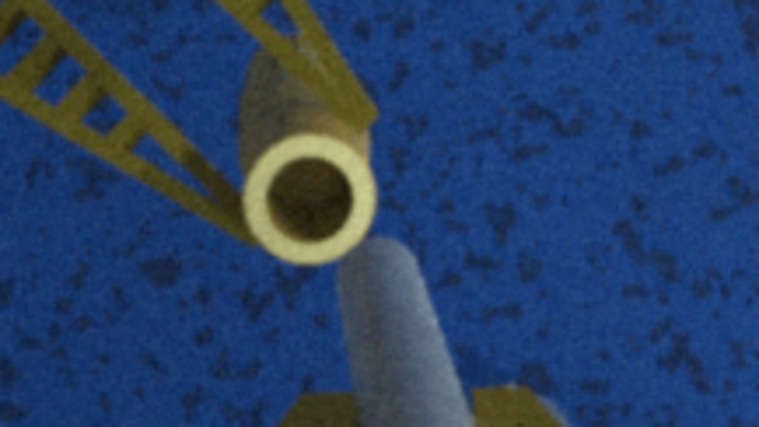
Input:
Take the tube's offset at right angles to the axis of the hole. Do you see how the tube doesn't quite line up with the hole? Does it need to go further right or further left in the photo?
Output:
It needs to go further left.

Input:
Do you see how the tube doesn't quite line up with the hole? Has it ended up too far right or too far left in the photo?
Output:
It's ended up too far right.

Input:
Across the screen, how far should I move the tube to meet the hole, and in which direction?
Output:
6.0 mm to the left

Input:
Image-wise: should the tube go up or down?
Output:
Down

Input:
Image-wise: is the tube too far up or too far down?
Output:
Too far up

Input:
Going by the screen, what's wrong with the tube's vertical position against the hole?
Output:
It's high
